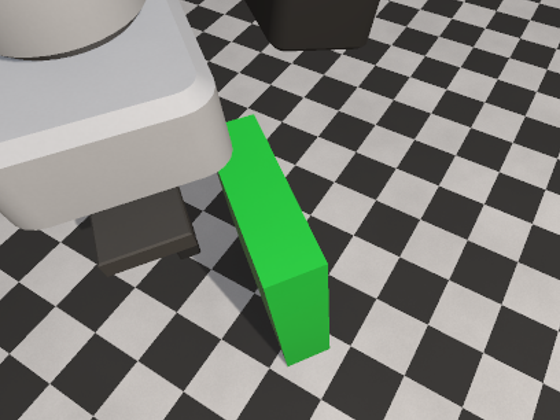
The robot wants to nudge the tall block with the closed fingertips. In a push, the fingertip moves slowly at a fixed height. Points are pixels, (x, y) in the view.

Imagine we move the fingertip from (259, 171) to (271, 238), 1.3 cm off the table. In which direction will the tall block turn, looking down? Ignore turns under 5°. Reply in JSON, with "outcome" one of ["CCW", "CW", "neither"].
{"outcome": "neither"}
